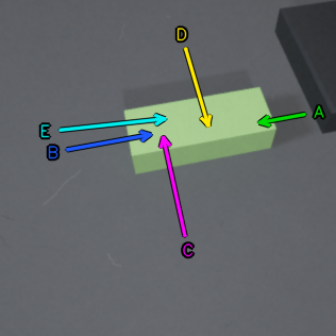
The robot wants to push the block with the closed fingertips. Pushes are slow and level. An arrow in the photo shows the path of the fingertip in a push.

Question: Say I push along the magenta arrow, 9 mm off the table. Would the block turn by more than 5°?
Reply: Yes
